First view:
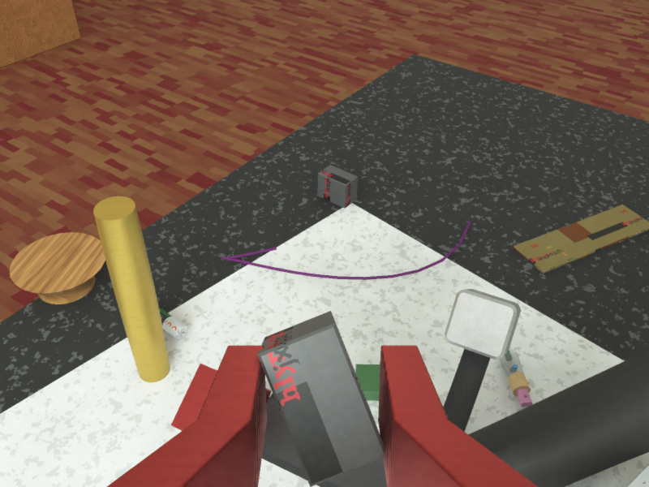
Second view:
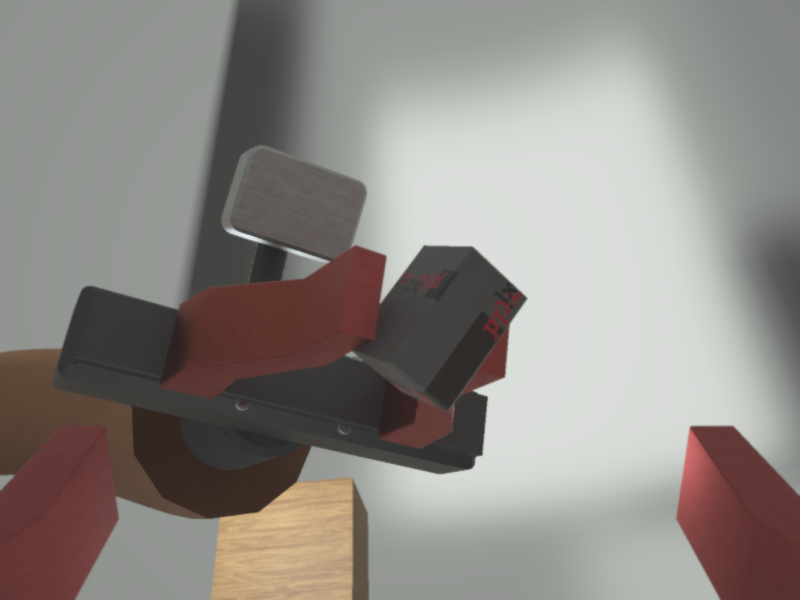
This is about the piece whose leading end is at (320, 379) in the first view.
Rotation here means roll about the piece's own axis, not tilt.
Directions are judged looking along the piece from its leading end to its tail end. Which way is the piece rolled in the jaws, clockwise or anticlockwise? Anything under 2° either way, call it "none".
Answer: clockwise
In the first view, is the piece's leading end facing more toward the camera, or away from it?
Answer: away
